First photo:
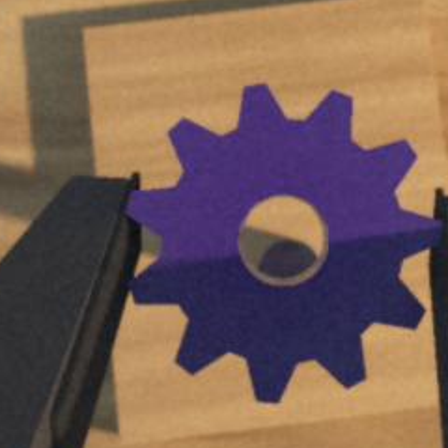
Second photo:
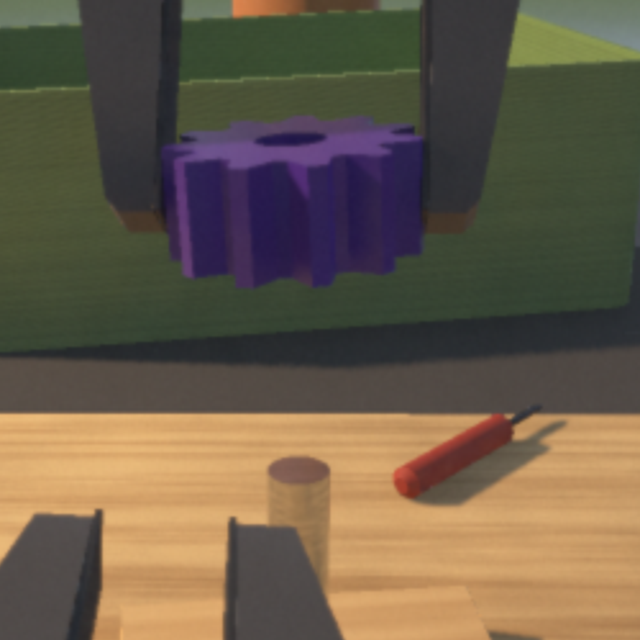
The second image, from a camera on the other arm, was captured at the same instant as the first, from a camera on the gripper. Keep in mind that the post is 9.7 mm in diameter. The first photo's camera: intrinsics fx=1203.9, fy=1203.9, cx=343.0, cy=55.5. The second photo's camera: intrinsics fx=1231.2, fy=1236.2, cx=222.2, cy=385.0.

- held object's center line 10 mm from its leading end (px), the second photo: (292, 178)
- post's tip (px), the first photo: (289, 271)
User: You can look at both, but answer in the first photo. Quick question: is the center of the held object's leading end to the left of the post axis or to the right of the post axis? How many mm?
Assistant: 0.2 mm right
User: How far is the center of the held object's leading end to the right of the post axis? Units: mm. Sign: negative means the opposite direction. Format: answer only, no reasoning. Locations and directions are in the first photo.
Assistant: 0.2
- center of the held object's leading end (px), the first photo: (282, 237)
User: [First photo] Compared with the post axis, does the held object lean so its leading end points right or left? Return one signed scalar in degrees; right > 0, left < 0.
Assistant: -2
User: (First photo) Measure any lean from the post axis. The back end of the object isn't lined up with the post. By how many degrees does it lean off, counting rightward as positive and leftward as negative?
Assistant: +2°
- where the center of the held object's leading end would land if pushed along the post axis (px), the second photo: (297, 485)
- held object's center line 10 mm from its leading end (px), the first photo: (283, 239)
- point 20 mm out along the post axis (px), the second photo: (298, 349)
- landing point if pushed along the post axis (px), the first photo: (291, 237)
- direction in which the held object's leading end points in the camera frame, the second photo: [0.07, 0.93, 0.37]
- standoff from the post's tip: 36.8 mm
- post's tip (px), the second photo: (298, 470)
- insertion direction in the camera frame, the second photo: [0.03, 0.92, 0.39]
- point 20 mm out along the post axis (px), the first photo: (285, 276)
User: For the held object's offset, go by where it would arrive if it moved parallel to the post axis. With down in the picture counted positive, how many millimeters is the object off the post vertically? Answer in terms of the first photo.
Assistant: -5.2 mm
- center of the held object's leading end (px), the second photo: (296, 250)
